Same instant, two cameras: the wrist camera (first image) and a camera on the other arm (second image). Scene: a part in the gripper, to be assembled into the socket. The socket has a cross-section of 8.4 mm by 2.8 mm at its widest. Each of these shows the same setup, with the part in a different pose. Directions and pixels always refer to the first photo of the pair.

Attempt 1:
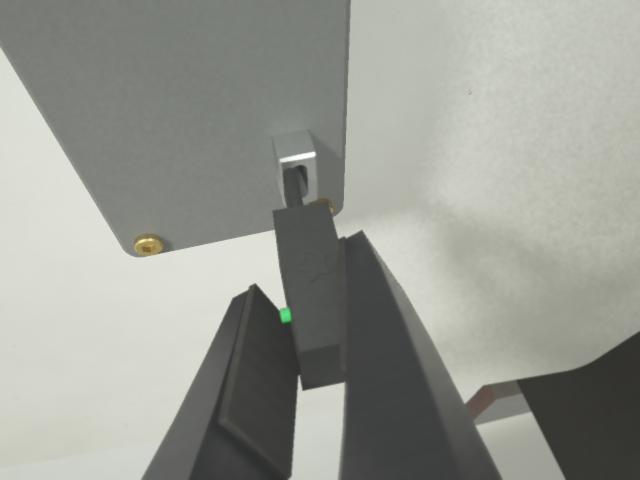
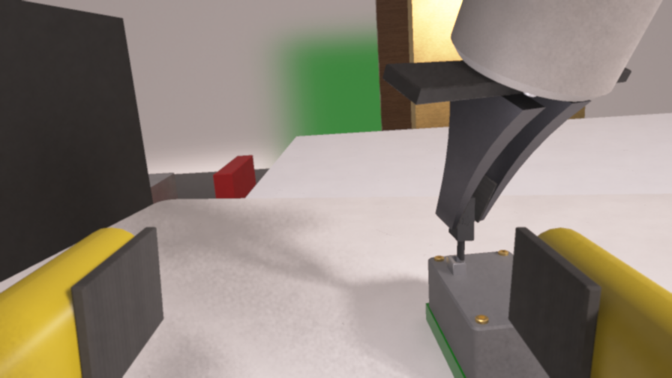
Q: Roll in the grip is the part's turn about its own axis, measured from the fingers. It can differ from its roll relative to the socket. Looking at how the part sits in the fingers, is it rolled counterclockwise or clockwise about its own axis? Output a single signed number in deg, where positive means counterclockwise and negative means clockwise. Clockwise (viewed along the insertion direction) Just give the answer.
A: -30
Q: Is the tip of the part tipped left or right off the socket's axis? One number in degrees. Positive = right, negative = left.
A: 3
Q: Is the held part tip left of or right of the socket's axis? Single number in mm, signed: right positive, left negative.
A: -2
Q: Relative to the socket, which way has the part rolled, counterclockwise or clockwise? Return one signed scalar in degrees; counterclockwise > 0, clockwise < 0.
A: -1
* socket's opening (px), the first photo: [299, 182]

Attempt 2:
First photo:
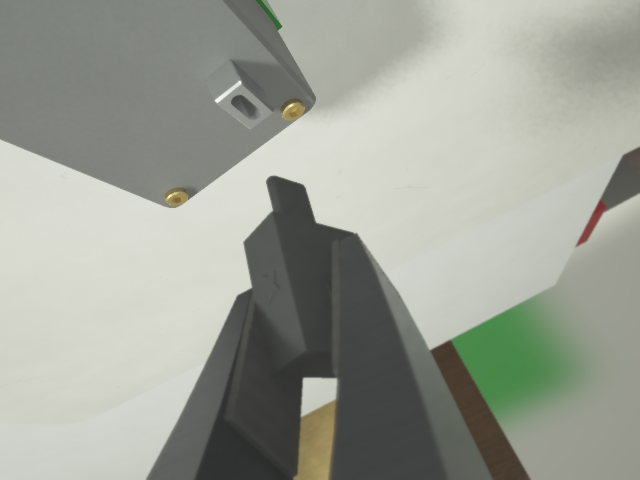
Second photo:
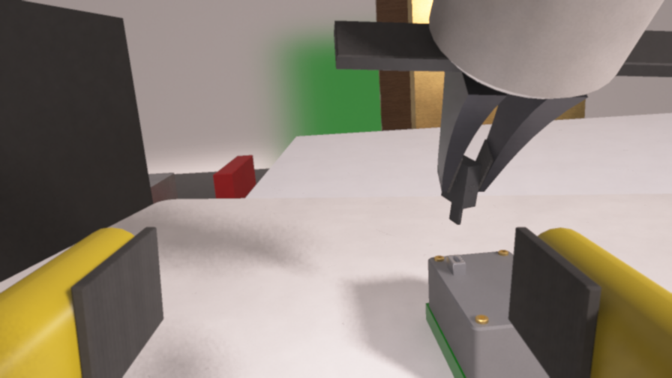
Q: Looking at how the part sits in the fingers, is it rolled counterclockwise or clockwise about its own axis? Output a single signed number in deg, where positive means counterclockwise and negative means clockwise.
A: 22
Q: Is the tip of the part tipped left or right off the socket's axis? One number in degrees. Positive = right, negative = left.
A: 8
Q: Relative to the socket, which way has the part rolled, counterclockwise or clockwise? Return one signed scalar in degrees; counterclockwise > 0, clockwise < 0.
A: 22
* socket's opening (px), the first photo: [246, 107]

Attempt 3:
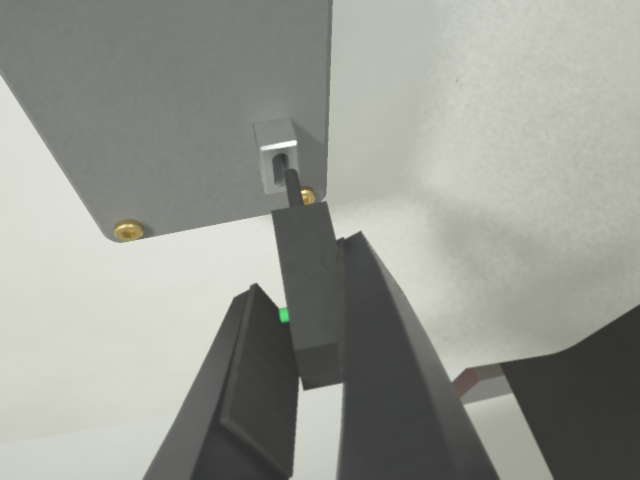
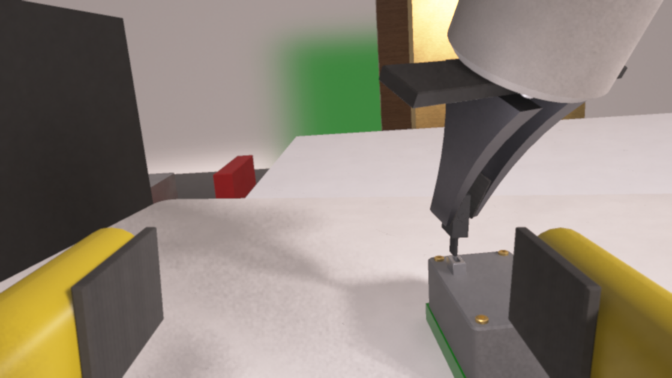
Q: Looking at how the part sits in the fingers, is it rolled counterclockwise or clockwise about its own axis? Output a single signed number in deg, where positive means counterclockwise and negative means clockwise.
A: -27
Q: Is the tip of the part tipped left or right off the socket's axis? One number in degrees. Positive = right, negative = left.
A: 3
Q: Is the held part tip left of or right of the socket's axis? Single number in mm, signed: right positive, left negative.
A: 1
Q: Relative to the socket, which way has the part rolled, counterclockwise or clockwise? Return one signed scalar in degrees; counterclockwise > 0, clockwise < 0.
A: 3
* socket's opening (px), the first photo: [281, 170]

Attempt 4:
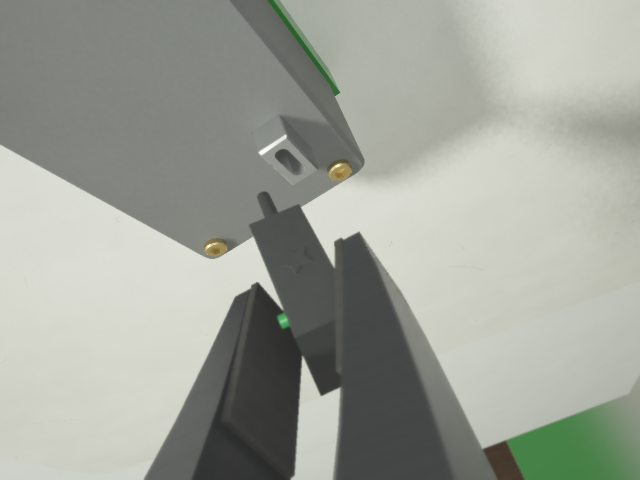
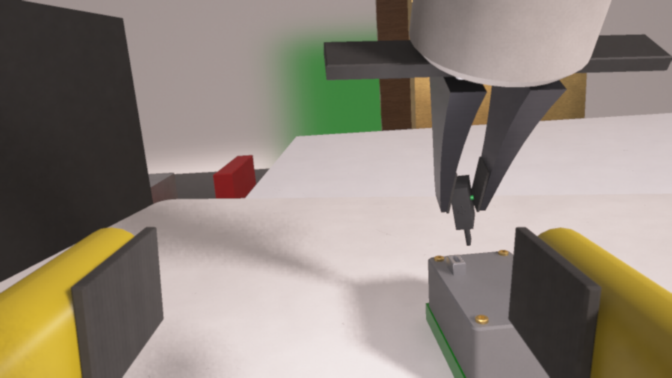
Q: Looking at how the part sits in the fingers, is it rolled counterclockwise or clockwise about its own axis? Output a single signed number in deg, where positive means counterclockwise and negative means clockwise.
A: -21
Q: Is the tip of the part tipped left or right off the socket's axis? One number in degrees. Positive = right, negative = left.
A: -7
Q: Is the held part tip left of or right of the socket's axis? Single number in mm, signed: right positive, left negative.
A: -6
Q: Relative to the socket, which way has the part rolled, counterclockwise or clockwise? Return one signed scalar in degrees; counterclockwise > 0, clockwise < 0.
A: -22
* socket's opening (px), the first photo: [290, 162]
